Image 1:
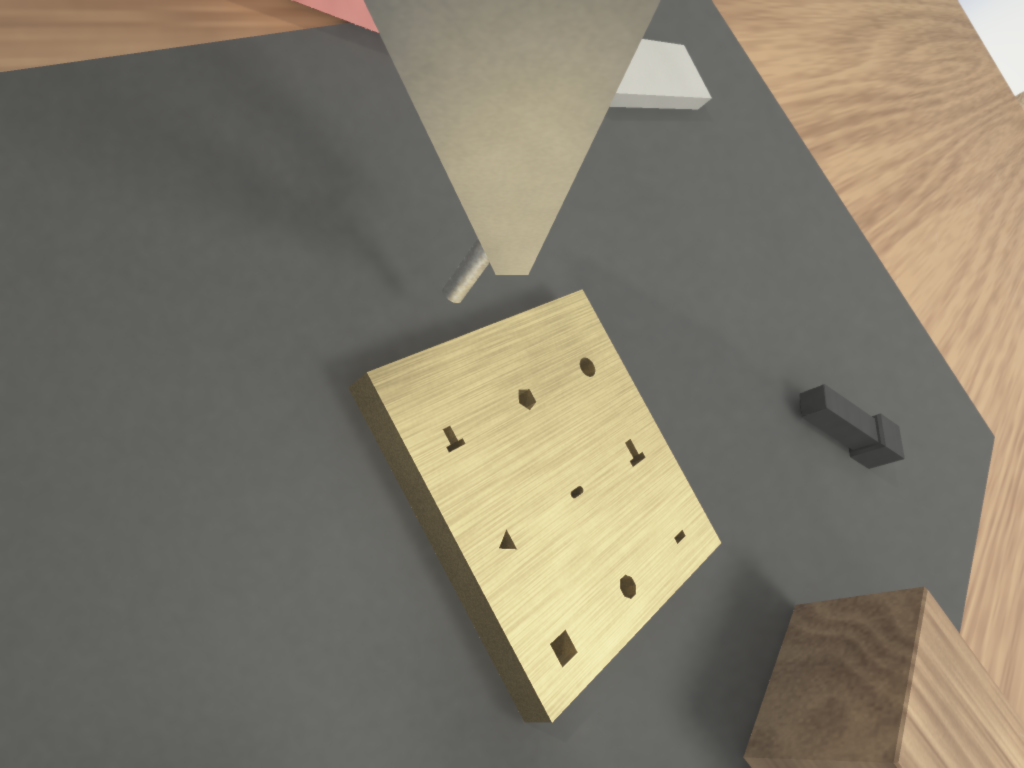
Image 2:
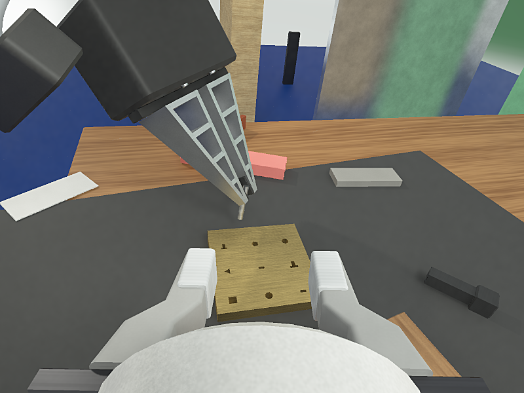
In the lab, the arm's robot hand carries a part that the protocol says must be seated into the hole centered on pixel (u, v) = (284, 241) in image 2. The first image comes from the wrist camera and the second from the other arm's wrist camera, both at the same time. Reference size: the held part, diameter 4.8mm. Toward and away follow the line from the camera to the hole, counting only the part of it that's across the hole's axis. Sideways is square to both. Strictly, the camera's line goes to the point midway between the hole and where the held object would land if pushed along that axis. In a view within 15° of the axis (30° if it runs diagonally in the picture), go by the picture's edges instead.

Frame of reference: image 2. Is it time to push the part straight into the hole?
Not yet. Swing the part's tail end 5 deg left and 18 deg closer to the camera, pivoting on its tip. Move the part 37 mm right and 17 mm closer to the camera. Then guide it straight in.
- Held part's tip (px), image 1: (452,294)
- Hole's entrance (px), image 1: (587,367)
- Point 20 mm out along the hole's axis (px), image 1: (647,334)
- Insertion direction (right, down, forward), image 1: [-0.59, 0.35, 0.72]
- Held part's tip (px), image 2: (239,218)
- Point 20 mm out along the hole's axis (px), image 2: (288,221)
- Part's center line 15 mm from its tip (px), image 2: (243,201)
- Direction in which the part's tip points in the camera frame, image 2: [-0.19, 0.92, 0.33]
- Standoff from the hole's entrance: 2 mm
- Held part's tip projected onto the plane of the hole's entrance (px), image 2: (239,220)
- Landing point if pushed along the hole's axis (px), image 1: (446,299)
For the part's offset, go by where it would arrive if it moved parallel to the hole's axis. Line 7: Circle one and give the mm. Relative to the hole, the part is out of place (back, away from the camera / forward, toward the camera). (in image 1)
Forward, toward the camera, 27 mm
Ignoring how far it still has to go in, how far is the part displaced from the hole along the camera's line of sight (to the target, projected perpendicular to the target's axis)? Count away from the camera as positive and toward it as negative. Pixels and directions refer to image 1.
-27 mm
